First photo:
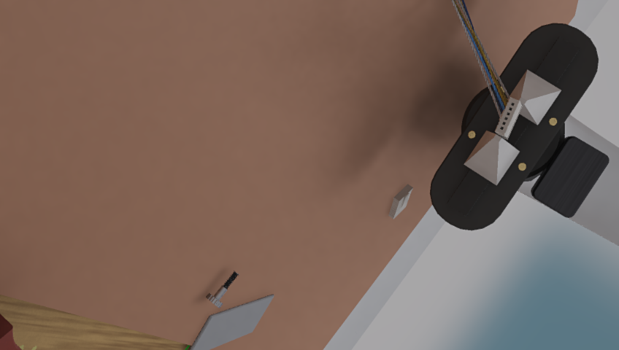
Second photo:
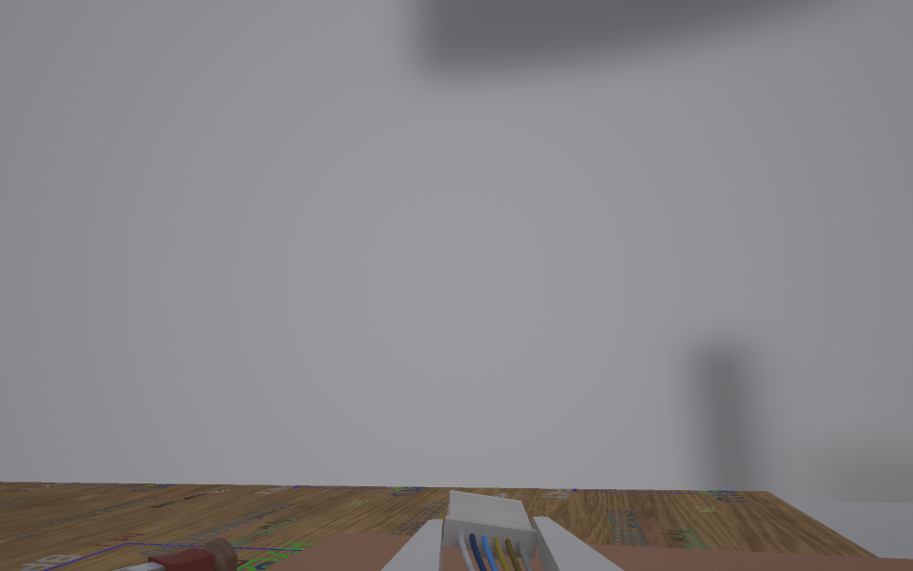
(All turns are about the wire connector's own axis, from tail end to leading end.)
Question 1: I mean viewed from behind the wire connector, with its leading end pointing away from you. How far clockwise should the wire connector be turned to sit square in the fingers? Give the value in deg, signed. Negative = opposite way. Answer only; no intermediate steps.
-10
